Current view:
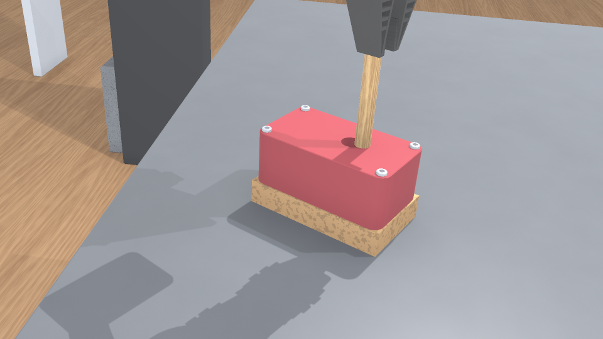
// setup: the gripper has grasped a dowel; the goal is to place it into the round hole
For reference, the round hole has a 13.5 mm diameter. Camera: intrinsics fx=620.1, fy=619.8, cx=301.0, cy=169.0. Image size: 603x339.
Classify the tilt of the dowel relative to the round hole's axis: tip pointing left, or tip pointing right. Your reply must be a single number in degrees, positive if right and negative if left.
0.0
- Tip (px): (362, 144)
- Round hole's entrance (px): (351, 142)
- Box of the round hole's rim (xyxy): [341, 137, 361, 147]
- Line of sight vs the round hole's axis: 62.8°

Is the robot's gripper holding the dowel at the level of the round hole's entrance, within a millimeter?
Yes
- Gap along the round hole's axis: 0.2 mm
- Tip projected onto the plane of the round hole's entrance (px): (362, 144)
